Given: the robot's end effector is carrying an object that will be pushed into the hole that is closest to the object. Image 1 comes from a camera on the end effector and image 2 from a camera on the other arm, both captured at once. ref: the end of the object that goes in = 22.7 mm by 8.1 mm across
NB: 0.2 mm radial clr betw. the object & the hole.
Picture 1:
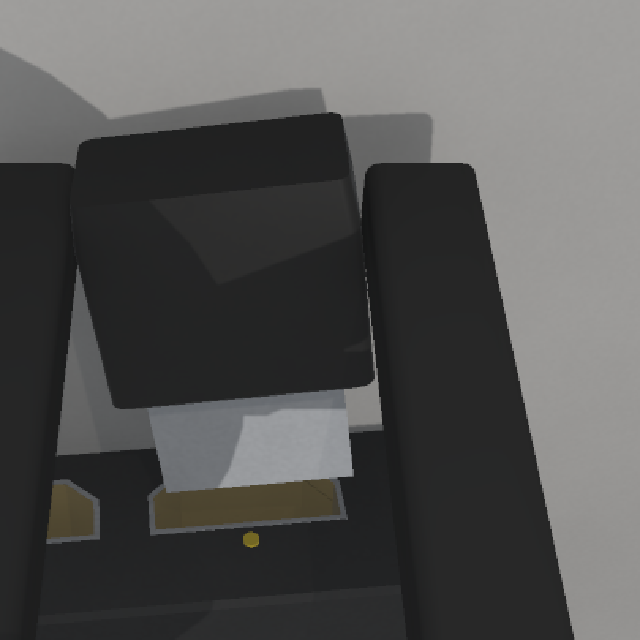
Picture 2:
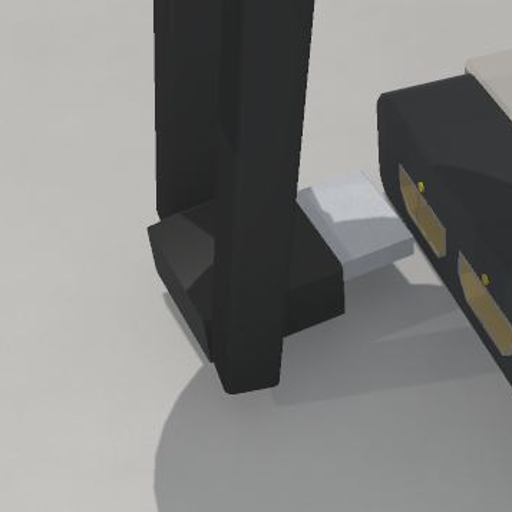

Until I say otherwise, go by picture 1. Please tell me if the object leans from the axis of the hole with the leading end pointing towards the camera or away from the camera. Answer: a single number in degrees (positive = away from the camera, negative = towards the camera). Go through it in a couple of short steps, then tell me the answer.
If it were straight, the object would be seen about 42° from end-on
It's seen about 43° from end-on
Its rear end leans 43 - 42 = 1° away from the camera, so its leading end points towards the camera
Final answer: -1
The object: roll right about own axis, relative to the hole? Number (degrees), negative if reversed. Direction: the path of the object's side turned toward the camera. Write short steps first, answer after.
Across its leading end, its midline runs from (168, 469) to (350, 452)
Matched to the hole, that would run from (168, 475) to (349, 446)
So it's rolled about 5° left
Final answer: -5
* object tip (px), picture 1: (258, 460)
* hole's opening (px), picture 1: (245, 495)
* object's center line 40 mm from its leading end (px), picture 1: (215, 197)
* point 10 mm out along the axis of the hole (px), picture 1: (244, 440)
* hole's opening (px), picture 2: (422, 215)
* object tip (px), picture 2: (387, 216)
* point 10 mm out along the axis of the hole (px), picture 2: (376, 227)
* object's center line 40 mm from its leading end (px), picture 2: (202, 285)
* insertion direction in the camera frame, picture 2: [0.93, -0.28, 0.26]
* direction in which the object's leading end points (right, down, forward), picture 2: [0.87, -0.37, 0.31]
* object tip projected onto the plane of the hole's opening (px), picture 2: (419, 208)
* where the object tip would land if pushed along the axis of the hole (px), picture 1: (258, 498)
